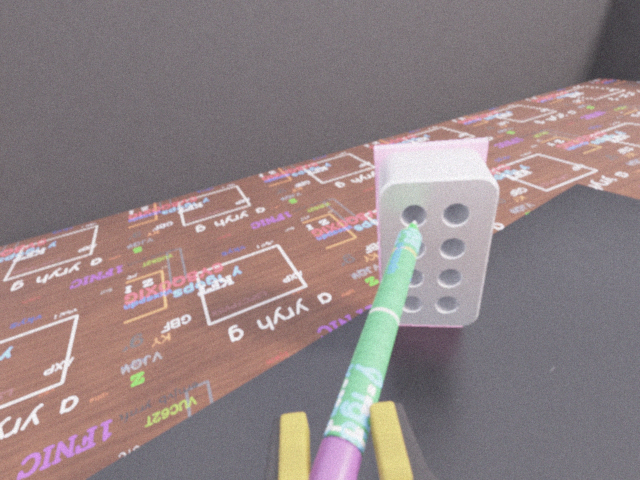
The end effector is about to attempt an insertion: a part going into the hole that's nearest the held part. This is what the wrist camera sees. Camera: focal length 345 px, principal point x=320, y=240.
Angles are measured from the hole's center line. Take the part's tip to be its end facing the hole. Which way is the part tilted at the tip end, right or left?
Right
